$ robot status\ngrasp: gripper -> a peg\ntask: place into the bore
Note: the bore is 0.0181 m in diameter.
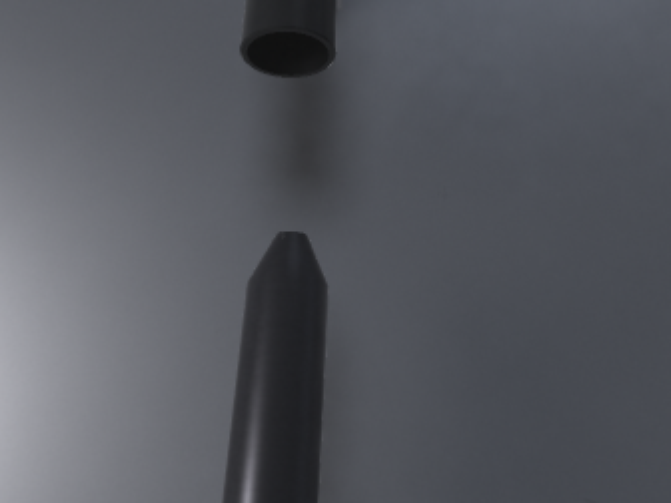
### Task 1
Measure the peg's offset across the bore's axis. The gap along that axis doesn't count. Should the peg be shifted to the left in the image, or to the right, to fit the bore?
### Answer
It should be shifted to the left.
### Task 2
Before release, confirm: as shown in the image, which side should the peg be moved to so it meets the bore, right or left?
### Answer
Left
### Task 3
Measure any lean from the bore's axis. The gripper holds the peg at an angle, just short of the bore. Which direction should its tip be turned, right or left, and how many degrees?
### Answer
Left, 2 degrees
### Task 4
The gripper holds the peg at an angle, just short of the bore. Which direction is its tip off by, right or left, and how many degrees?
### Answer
Right, 2 degrees
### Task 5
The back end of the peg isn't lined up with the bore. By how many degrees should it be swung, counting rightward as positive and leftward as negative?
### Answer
+2°
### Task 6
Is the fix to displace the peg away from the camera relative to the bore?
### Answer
No
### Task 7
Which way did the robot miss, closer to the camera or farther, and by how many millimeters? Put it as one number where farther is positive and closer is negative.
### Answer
+4.7 mm
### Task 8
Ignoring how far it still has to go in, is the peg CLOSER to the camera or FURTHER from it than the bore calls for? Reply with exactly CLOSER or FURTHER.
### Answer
FURTHER
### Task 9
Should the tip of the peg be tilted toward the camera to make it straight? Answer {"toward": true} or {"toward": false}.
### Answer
{"toward": false}
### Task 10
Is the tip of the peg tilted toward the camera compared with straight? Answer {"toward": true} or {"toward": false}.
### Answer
{"toward": true}
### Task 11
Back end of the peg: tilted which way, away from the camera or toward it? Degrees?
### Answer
Away from the camera, 3°
